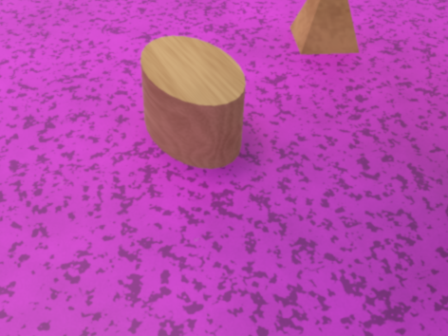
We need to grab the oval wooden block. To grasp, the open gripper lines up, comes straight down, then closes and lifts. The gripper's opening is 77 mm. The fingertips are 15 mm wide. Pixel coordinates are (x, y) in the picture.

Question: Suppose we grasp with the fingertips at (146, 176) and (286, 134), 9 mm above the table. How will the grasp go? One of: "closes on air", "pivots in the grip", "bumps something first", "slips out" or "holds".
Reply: slips out
